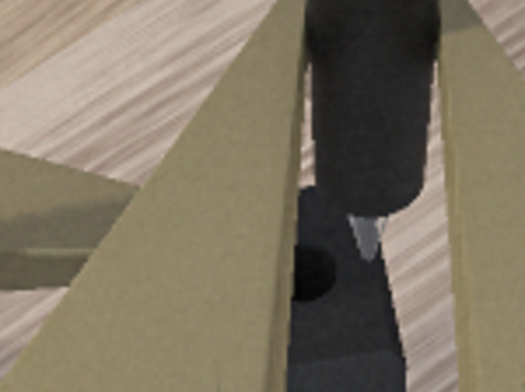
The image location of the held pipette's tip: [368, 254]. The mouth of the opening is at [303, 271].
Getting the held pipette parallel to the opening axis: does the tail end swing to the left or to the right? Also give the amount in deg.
left, 1 deg
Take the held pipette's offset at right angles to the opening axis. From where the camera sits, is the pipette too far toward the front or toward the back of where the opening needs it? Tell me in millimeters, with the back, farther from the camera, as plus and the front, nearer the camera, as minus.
-1.9 mm
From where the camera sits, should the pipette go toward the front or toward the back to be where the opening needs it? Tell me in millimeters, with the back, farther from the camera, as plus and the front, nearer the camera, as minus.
+1.9 mm
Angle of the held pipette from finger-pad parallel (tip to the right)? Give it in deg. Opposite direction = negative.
-1
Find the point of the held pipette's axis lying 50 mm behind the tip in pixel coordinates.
[372, 29]
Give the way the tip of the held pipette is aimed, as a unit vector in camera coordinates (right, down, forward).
[-0.02, 0.74, 0.67]
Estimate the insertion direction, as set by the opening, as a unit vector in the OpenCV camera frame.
[0.00, 0.73, 0.68]
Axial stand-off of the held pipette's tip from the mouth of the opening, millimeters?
6.6 mm
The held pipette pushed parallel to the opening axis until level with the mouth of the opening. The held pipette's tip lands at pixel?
[368, 276]
